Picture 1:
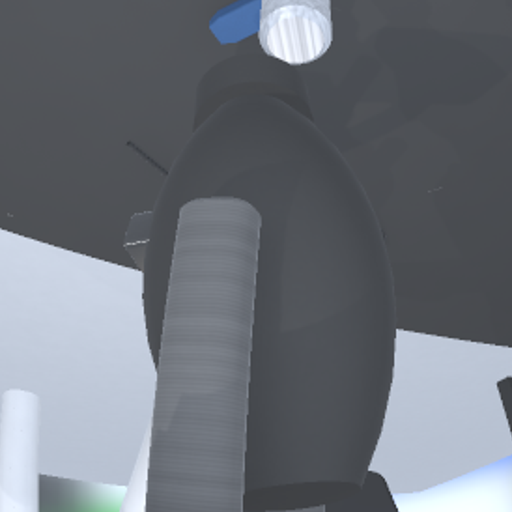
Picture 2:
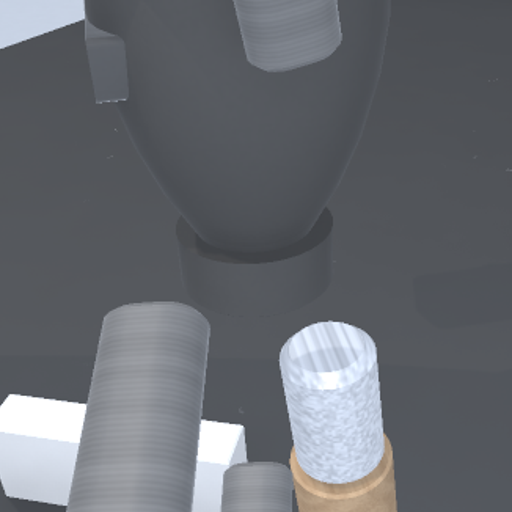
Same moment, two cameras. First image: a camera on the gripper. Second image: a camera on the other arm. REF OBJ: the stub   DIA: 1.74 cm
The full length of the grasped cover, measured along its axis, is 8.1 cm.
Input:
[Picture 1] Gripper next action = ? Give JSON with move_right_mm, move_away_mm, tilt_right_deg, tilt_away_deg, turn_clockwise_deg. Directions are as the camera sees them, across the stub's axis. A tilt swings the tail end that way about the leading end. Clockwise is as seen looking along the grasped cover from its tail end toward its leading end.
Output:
{"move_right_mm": 9.3, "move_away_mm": -2.1, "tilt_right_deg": -5, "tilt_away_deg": 3, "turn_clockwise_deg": 0}
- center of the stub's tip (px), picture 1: (295,40)
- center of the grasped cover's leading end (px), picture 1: (251,99)
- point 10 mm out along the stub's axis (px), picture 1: (295,67)
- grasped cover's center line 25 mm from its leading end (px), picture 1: (258,186)
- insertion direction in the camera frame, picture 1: [-0.07, -0.72, 0.69]
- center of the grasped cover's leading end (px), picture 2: (258,273)
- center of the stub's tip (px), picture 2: (326,346)
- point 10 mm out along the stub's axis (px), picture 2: (320,301)
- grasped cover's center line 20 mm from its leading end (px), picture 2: (250,159)
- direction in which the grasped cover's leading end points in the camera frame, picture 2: [0.01, 0.87, 0.50]
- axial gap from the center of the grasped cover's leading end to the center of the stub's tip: 18.7 mm
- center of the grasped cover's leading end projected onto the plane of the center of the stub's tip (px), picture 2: (274,360)
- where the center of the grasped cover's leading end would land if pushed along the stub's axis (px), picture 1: (255,46)

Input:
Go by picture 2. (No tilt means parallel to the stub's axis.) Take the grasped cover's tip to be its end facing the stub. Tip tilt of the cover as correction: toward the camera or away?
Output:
As correction, the tip should be tilted 2° away from the camera.

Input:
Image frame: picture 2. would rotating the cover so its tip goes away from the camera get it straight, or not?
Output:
yes
